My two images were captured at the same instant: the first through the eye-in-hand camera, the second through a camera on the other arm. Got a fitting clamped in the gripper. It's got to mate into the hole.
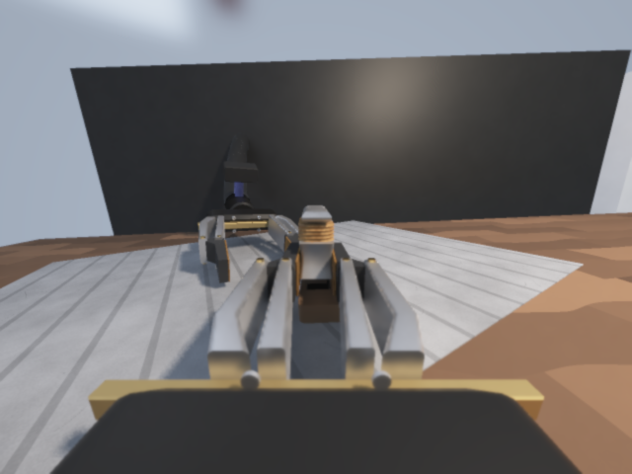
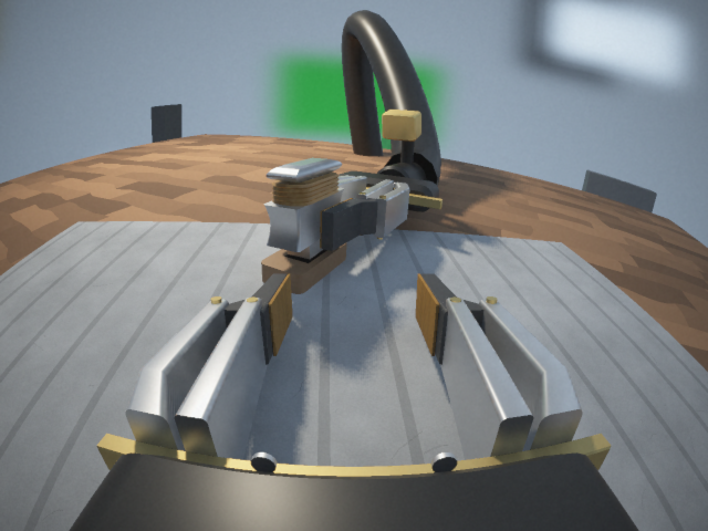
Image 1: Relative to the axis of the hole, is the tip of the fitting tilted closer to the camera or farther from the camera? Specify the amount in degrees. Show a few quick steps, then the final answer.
If it were straight, the fitting would be seen about 66° from end-on
It's seen about 66° from end-on
Its back end leans 66 - 66 = 0°
Answer: 0°
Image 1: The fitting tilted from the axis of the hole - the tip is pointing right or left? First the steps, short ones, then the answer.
Tip at (315, 277)
50 mm back along its center line: (315, 216)
If it were straight, that would be at (312, 216)
The difference has a component of 2.7 px right
At about 1.32 px/mm, that's 2.7 / 1.32 = 2.0 mm
Its back end leans asin(2.0 / 50) = 2° that way, so its tip points left
Answer: left
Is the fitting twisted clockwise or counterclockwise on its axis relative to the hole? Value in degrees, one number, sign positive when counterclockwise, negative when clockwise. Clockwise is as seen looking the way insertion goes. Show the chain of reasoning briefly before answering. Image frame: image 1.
Across its tip, its midline runs from (305, 277) to (325, 277)
Matched to the hole, that would run from (306, 277) to (325, 277)
So it's rolled about 2° counterclockwise
Answer: +2
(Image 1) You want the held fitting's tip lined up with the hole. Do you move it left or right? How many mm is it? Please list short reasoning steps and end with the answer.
Tip at (315, 277), hole at (318, 282)
Gap along the axis ≈ 3.1 mm
Pushed straight in, it lands at (315, 281)
Its miss has a component of 2.7 px left
Scale that way ≈ 1.23 px/mm
Offset = 2.7 / 1.23 = 2.2 mm
Answer: right, 2.2 mm
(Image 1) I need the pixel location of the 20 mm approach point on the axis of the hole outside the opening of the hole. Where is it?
(317, 258)
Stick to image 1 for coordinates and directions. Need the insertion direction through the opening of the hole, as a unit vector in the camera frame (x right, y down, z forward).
[0.04, 0.97, 0.23]
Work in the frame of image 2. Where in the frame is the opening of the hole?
(306, 253)
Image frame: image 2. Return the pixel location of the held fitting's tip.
(308, 250)
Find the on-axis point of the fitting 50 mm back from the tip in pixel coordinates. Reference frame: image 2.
(307, 172)
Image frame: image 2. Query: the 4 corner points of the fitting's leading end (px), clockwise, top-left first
(288, 254), (306, 242), (326, 246), (309, 259)
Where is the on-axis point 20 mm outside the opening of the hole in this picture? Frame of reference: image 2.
(307, 224)
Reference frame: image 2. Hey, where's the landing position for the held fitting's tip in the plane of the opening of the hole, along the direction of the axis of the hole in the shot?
(307, 254)
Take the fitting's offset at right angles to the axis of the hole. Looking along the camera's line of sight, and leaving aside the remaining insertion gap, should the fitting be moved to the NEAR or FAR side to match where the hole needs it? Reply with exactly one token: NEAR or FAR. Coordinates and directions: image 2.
FAR
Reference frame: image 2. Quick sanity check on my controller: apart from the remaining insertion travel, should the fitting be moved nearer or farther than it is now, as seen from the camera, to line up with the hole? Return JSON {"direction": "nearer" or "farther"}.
{"direction": "farther"}
